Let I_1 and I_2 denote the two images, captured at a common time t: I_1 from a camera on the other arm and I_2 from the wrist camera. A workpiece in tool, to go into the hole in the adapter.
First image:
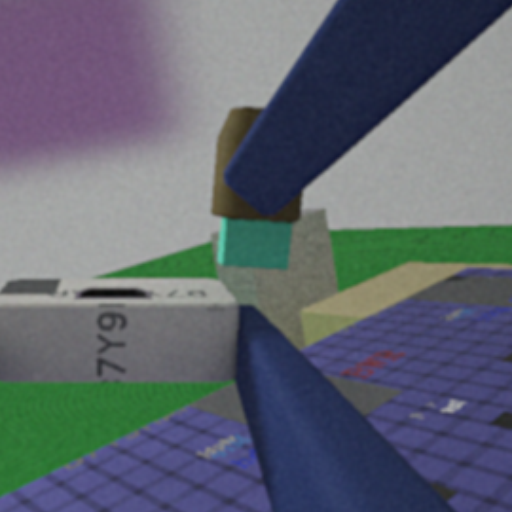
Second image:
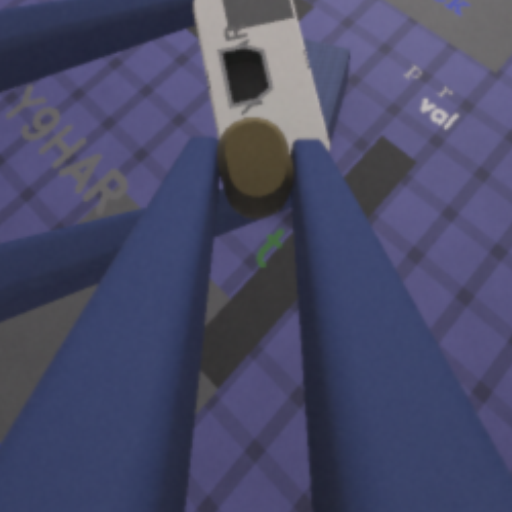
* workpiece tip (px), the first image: (250, 265)
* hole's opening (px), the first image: (113, 293)
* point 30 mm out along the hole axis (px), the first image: (113, 150)
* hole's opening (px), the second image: (246, 73)
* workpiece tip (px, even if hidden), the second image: (255, 181)
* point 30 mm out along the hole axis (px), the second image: (237, 24)
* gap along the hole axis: 6.6 mm
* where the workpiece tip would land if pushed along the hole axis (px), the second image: (256, 187)
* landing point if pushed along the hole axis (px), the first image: (249, 296)

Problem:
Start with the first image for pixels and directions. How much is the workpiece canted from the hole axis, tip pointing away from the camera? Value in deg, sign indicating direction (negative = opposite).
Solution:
-2

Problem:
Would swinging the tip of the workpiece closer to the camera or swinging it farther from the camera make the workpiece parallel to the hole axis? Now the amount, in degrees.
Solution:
2° farther

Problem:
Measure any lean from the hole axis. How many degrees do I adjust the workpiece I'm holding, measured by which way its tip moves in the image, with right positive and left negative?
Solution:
4°

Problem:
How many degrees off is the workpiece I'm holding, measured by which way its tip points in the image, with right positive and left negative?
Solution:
-4°

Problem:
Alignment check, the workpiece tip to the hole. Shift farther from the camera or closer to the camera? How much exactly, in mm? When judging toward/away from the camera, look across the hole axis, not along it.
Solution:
0.3 mm farther

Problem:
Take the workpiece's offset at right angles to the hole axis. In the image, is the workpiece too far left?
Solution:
No

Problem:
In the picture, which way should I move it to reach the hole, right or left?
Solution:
left
